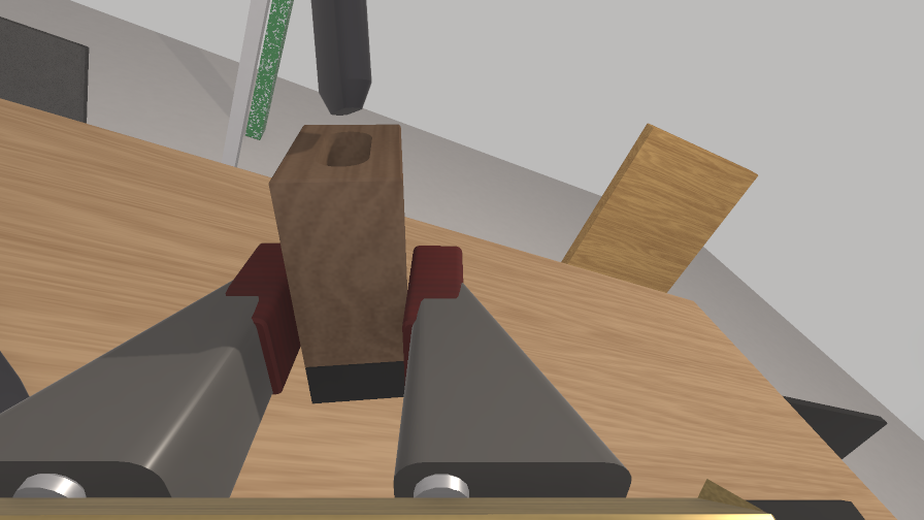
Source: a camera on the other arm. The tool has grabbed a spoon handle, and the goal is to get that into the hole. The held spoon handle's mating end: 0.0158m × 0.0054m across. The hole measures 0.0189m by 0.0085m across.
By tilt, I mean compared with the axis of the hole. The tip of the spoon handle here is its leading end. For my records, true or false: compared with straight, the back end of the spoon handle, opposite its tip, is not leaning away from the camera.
False
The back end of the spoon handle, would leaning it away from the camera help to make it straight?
No
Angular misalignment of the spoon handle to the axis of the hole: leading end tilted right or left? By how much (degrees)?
left, 1.4°
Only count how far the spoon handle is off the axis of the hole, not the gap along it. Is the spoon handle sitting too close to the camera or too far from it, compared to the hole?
Too far
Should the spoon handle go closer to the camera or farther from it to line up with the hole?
Closer
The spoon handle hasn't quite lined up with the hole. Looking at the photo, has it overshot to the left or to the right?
It has overshot to the right.
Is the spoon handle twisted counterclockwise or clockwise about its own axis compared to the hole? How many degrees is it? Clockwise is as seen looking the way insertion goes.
counterclockwise, 27.4°
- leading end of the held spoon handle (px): [345, 111]
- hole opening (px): [345, 147]
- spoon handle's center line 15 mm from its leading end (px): [339, 21]
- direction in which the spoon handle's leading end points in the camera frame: [0.04, 0.99, 0.17]
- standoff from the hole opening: 4 mm
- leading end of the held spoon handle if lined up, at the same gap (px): [342, 120]
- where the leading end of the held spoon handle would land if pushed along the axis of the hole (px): [348, 136]
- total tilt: 22.0°
